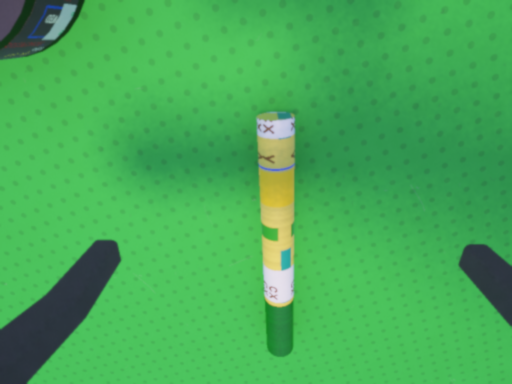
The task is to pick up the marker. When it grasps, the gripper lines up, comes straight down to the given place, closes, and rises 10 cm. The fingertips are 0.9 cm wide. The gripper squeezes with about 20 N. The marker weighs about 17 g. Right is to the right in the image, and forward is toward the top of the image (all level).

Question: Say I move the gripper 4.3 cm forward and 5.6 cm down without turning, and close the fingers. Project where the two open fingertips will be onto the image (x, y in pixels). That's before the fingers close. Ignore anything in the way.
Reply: (153, 85) and (415, 87)

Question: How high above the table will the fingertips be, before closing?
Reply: 0.5 cm

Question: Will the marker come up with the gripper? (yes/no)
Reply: no

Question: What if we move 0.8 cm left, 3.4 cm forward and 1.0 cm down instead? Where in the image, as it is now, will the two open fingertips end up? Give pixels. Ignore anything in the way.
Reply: (87, 141) and (446, 144)

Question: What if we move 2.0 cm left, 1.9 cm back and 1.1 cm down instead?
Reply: (85, 275) and (376, 279)
